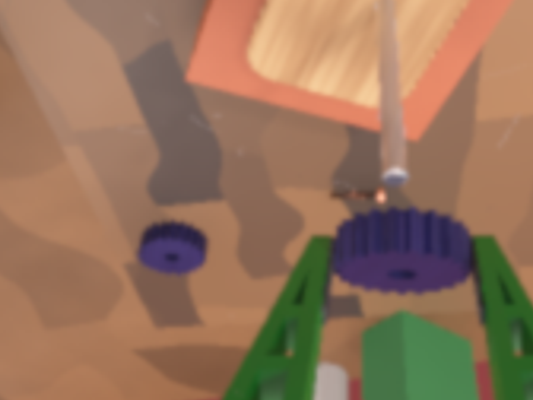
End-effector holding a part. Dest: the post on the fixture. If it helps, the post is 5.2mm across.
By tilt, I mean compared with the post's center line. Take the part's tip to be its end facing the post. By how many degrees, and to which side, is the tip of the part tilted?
4° to the right
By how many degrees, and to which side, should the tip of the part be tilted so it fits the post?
4° to the left
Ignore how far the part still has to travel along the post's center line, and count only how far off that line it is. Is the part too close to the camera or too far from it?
Too far
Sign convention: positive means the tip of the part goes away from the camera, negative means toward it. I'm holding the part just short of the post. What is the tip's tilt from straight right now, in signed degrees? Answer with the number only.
-13
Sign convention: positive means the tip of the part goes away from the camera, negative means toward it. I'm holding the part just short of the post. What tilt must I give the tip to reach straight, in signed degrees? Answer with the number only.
13
